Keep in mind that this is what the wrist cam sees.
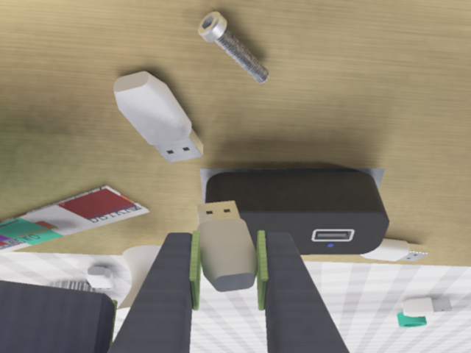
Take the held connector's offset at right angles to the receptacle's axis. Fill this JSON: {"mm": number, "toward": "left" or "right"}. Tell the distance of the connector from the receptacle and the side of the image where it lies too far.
{"mm": 37.0, "toward": "left"}

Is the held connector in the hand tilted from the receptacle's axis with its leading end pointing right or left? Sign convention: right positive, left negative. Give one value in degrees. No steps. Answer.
-11

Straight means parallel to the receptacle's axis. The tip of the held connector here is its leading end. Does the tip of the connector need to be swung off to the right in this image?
Yes.

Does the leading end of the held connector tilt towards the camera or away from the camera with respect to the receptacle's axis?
away

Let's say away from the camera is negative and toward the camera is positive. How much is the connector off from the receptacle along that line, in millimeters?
+22.5 mm

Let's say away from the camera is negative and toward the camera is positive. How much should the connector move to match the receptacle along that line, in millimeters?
-22.5 mm

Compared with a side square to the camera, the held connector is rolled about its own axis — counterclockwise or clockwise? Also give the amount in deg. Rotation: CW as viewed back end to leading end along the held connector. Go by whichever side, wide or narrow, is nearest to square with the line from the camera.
10° clockwise
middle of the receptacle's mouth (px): [332, 235]
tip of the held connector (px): [216, 208]
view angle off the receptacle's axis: 53°
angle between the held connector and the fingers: 19°
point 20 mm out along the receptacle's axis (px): [344, 285]
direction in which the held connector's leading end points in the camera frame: [-0.16, -0.46, 0.88]
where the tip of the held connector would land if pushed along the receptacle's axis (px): [216, 202]
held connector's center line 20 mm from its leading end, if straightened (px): [214, 261]
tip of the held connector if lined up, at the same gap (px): [334, 241]
